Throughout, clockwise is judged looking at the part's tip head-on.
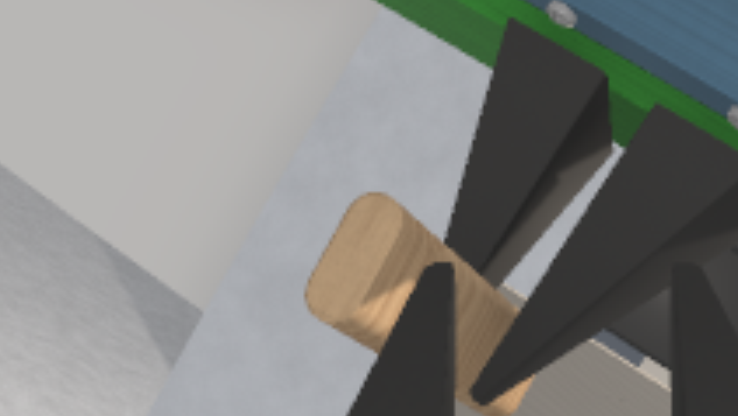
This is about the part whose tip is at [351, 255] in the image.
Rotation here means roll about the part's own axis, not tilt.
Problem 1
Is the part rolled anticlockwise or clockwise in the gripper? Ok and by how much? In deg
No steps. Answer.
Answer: anticlockwise, 6°
